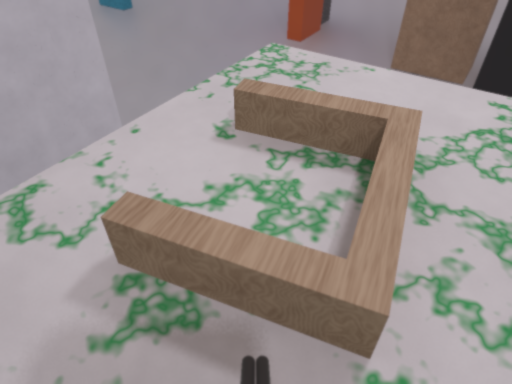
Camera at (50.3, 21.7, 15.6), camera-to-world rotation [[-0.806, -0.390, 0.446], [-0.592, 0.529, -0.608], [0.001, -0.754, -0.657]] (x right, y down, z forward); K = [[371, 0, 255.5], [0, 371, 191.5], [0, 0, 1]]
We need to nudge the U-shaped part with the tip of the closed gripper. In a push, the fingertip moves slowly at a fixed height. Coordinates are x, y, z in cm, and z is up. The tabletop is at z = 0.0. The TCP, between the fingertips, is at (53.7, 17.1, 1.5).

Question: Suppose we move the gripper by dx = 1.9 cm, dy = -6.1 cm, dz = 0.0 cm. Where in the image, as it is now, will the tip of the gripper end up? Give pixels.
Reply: (298, 252)

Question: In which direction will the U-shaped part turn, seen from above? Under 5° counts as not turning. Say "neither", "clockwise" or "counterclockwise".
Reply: neither
